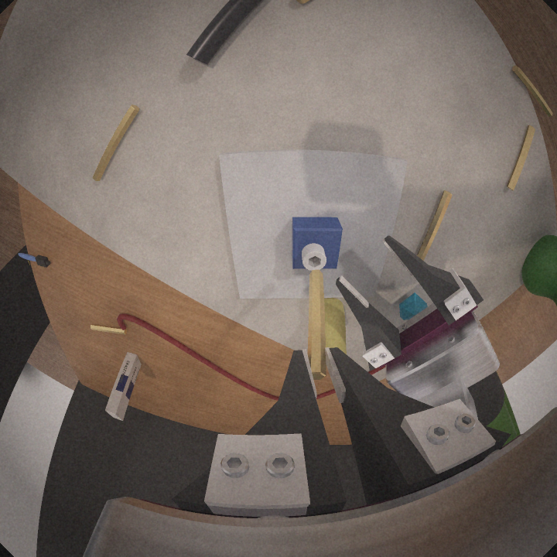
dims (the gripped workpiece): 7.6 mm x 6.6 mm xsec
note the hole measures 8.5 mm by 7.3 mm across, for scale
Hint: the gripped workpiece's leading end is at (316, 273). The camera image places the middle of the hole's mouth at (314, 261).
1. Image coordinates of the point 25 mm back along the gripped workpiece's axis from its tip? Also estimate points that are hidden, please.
(316, 307)
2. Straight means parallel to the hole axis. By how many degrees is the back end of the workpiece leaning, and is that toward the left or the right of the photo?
6°, toward the left.
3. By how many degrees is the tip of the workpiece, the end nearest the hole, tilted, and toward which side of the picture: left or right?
6° to the right
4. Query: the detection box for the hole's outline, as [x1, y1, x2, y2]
[308, 256, 320, 267]
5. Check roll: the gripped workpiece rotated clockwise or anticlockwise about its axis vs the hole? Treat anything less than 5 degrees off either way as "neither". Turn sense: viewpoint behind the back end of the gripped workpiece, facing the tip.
Clockwise
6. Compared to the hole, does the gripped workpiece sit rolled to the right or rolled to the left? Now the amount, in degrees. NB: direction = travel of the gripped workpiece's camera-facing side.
21 degrees right
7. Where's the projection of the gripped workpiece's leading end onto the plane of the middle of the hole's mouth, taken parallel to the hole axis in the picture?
(314, 262)
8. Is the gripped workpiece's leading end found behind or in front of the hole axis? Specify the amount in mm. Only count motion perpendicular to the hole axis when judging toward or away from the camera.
0.5 mm behind
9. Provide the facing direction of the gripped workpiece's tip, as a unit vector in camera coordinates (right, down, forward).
[0.10, -0.66, 0.74]
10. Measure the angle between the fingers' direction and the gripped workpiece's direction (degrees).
28
